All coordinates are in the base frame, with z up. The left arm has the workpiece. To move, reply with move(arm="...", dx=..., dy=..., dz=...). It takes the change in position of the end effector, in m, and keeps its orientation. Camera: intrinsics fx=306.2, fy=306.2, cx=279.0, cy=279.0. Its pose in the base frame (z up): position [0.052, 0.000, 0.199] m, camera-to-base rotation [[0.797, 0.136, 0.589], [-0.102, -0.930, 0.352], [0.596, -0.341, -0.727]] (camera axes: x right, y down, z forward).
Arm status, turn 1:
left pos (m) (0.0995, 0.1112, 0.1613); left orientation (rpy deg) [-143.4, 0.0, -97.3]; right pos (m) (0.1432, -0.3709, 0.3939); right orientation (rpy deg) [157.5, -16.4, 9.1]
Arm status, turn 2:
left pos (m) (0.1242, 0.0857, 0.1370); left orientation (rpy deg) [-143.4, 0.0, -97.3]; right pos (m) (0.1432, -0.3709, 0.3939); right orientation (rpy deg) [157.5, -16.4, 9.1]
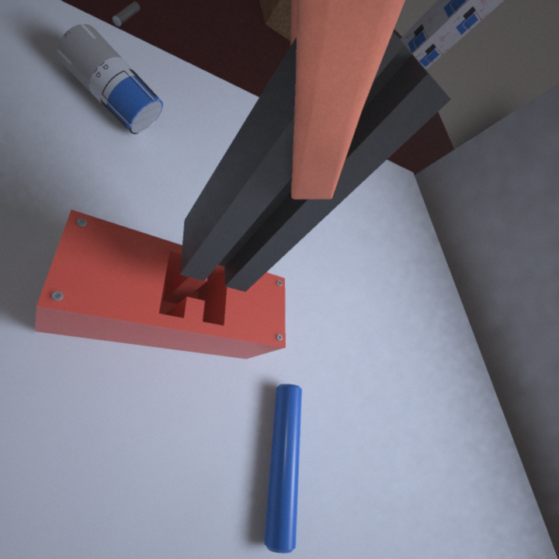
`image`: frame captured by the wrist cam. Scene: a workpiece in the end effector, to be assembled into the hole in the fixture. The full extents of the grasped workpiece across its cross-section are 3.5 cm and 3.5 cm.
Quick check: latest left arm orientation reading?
[-143.4, 0.0, -97.3]
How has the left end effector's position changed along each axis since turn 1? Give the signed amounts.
(0.0247, -0.0255, -0.0243)
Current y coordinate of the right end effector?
-0.3709 m
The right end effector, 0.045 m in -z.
move(arm="right", dx=0.0000, dy=0.0000, dz=-0.0450)
